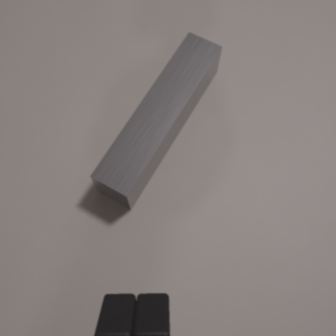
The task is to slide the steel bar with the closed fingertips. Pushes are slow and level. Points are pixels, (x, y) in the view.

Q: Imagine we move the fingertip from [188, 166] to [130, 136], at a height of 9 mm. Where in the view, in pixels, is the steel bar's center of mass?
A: [161, 118]

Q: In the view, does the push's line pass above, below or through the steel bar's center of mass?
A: Below it

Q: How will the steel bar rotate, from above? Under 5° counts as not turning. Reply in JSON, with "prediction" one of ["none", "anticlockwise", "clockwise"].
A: {"prediction": "clockwise"}
